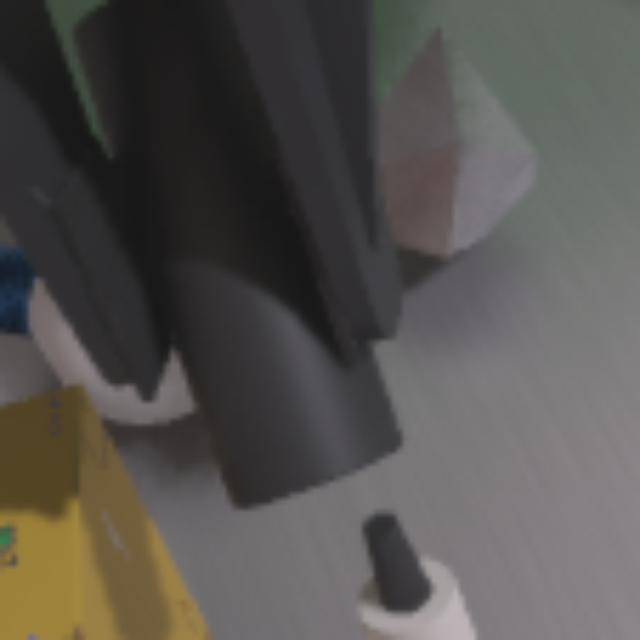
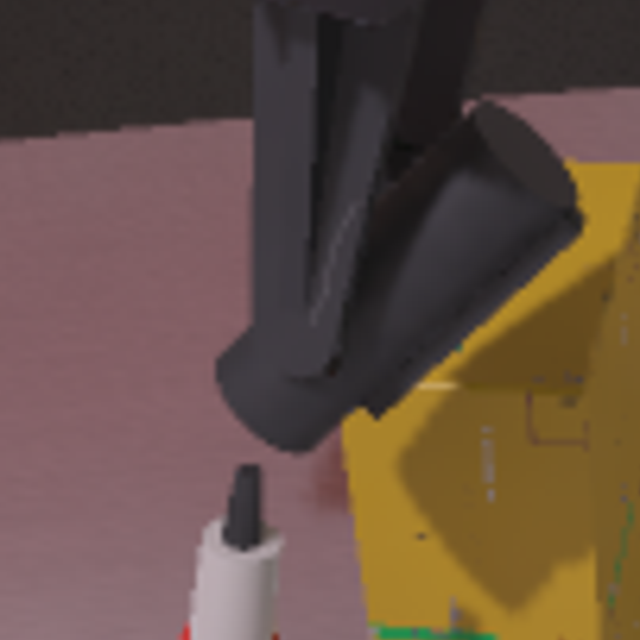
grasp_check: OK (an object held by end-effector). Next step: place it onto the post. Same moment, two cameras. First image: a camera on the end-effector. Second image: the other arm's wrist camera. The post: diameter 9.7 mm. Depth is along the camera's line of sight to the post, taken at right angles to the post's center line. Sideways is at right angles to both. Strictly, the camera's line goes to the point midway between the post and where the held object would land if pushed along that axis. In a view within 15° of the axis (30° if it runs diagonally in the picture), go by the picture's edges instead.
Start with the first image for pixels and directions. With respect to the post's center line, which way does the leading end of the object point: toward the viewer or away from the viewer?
Toward
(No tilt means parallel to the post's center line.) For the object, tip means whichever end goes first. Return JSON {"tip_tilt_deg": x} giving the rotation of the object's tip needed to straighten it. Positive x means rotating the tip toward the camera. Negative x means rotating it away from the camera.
{"tip_tilt_deg": -34}
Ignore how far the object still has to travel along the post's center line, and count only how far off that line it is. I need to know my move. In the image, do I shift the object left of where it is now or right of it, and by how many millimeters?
Right of it, 3.1 mm
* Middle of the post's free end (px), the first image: [379, 524]
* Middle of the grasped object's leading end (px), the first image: [318, 476]
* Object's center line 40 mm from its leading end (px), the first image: [166, 13]
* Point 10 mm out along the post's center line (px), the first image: [347, 437]
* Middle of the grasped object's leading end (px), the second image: [265, 402]
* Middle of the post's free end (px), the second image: [249, 470]
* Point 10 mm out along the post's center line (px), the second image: [259, 392]
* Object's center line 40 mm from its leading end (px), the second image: [520, 160]
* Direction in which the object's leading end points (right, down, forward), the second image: [-0.68, 0.59, 0.45]
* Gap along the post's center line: 6.8 mm
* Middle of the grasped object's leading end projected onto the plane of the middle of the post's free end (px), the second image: [259, 455]
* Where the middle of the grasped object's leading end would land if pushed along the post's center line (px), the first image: [342, 533]
